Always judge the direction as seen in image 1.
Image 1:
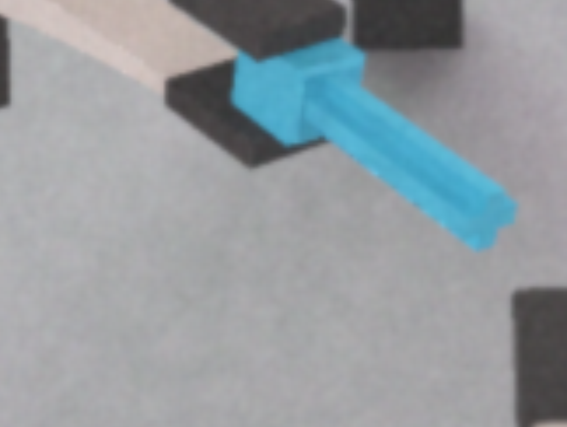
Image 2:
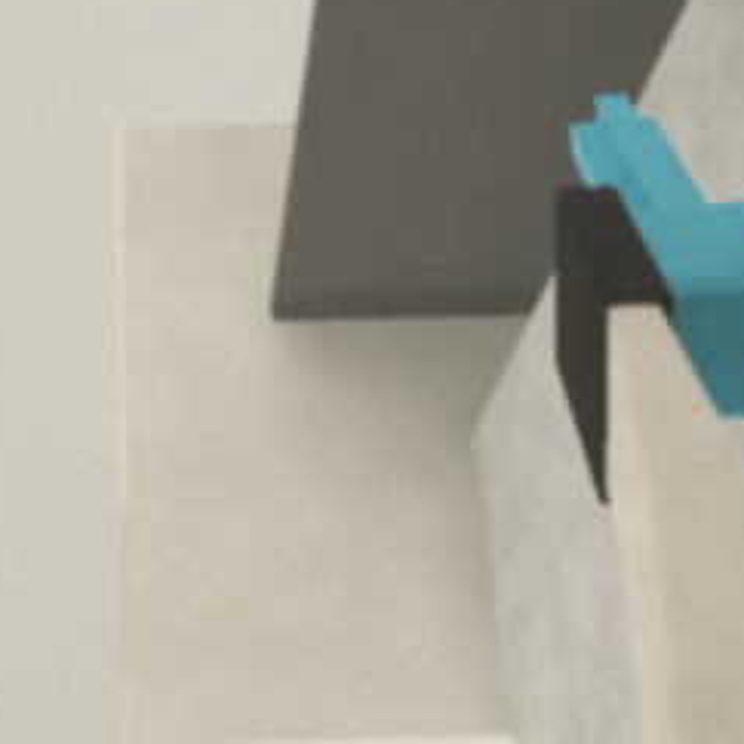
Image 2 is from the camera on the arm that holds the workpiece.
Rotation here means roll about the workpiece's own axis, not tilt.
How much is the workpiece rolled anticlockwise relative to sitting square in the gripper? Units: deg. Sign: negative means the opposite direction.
-3
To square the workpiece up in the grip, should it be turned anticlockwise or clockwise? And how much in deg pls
anticlockwise, 3°
